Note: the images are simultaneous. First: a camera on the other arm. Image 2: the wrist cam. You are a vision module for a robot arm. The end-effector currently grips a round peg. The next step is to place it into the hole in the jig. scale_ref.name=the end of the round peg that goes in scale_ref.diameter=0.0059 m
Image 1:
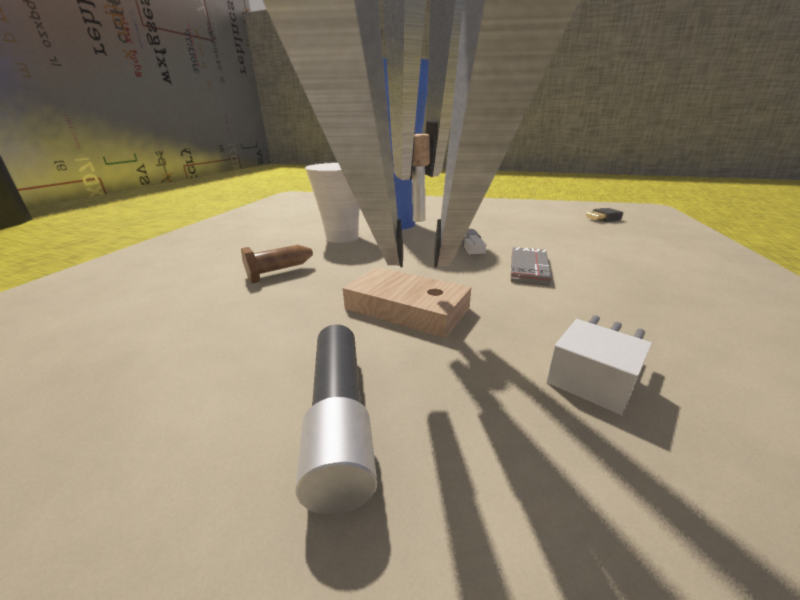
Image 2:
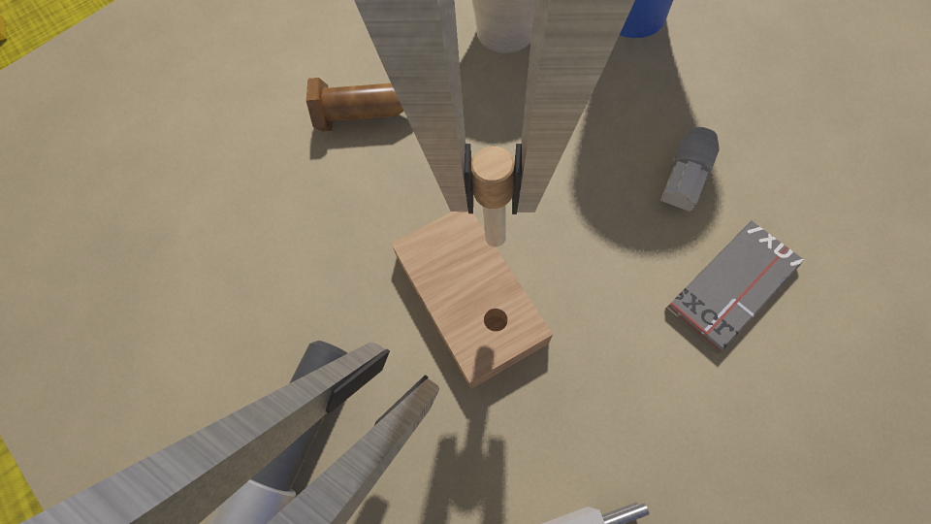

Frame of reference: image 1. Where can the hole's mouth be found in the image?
[435, 292]
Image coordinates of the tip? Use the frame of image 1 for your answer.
[419, 220]
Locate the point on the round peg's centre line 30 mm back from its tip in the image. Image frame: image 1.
[418, 152]
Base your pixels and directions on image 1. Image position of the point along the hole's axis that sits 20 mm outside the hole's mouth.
[436, 253]
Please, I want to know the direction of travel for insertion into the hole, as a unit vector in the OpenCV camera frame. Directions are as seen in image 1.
[0.02, 0.88, 0.47]
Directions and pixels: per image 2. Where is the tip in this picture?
[495, 237]
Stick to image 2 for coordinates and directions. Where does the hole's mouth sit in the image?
[495, 319]
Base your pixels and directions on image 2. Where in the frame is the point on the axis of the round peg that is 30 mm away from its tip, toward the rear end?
[493, 180]
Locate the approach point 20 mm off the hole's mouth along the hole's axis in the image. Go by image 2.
[496, 300]
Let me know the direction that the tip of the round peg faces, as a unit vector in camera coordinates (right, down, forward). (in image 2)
[0.07, 0.39, 0.92]
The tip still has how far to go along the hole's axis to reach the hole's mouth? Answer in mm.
32.0 mm
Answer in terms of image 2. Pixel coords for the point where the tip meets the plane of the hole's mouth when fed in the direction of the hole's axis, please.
[494, 278]
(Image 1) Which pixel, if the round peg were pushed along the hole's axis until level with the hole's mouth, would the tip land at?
[418, 281]
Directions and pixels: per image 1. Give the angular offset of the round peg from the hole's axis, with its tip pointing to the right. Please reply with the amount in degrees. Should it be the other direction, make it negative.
1
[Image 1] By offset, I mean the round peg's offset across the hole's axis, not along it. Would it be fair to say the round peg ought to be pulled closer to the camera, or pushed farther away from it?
pulled
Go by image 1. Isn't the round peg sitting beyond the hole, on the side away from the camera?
Yes
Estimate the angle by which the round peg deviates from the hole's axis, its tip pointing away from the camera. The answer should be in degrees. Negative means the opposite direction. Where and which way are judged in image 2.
0
